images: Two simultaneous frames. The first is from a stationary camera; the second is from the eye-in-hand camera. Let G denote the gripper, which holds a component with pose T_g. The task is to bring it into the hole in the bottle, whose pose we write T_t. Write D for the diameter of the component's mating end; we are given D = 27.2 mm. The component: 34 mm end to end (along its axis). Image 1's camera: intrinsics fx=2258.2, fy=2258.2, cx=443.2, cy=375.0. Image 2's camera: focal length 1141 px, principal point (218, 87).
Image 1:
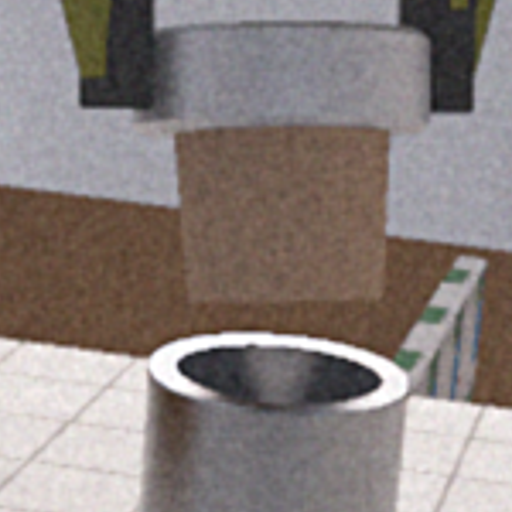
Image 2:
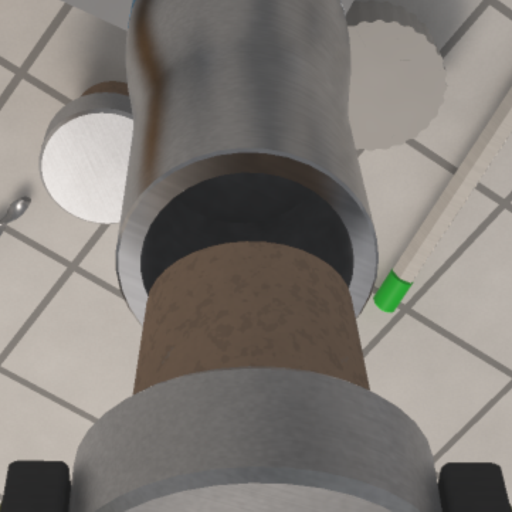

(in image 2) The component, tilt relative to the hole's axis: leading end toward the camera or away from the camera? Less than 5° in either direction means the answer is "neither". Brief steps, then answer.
Leading end at (249, 311)
20 mm back along its center line: (252, 458)
If it were straight, that would be at (254, 425)
The difference has a component of 37.6 px away from the camera
At about 7.28 px/mm, that's 37.6 / 7.28 = 5.2 mm
Its tail end leans asin(5.2 / 20) = 15° that way, so its leading end points toward the camera
=> Toward

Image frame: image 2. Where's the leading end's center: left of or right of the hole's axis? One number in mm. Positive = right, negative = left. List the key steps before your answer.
Leading end at (249, 311), hole at (247, 265)
Gap along the axis ≈ 9.8 mm
Pushed straight in, it lands at (247, 265)
Its miss has a component of 0.1 px right
Scale that way ≈ 7.76 px/mm
Offset = 0.1 / 7.76 = 0.0 mm
=> 0.0

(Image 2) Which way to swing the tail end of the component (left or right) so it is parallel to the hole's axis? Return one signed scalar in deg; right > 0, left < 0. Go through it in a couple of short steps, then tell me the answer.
Leading end at (249, 311)
20 mm back along its center line: (252, 458)
If it were straight, that would be at (254, 425)
The difference has a component of 2.9 px left
At about 9.39 px/mm, that's 2.9 / 9.39 = 0.3 mm
Its tail end leans asin(0.3 / 20) = 1° that way, so its leading end points right
=> 1
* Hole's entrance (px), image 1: (279, 372)
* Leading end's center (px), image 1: (285, 299)
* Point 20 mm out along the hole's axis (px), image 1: (292, 222)
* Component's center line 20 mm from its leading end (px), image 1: (282, 143)
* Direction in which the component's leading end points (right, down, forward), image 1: [0.02, 1.00, 0.05]
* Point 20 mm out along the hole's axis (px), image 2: (251, 365)
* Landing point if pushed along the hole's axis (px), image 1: (279, 372)
